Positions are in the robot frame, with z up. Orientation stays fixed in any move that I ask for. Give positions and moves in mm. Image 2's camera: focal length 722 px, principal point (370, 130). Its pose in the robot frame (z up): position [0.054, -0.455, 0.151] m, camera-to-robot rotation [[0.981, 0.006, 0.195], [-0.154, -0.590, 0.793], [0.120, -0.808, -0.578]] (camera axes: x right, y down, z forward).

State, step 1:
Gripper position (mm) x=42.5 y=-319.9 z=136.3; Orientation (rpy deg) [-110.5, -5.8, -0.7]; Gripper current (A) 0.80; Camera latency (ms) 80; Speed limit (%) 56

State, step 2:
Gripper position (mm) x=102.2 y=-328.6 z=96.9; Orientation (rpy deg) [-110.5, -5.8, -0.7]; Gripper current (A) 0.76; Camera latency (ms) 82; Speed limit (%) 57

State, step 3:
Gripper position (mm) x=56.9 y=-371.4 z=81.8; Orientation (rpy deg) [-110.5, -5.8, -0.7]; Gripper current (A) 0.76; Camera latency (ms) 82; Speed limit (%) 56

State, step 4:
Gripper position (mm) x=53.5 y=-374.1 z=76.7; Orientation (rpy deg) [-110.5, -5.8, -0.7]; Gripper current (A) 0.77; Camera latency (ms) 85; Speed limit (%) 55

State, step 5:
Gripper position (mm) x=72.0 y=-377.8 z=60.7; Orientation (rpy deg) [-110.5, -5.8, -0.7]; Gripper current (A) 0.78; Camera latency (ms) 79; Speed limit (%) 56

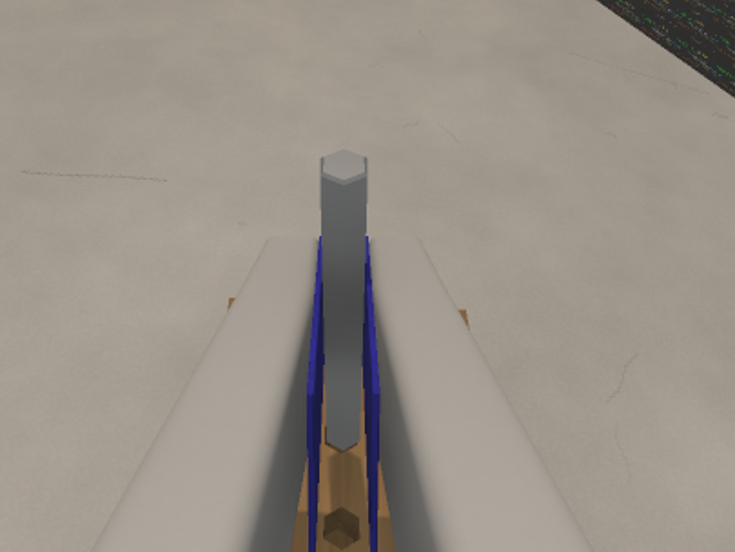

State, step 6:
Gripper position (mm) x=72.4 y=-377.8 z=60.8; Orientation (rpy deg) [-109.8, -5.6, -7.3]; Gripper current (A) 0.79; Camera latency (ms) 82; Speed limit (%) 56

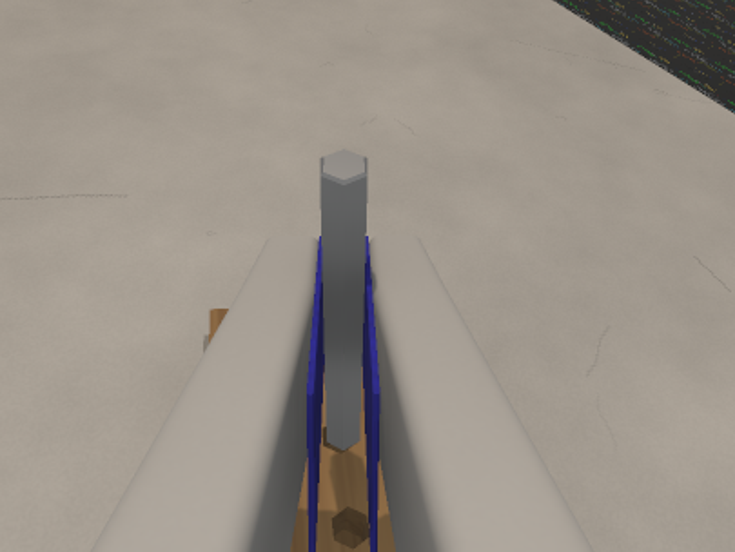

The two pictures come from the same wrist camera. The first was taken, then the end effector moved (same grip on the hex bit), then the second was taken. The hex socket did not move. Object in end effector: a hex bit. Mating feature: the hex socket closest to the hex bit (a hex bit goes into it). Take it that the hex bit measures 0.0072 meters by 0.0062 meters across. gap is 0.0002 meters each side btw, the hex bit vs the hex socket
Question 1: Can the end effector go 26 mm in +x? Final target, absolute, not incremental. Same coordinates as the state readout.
x=98.4 y=-377.8 z=60.8
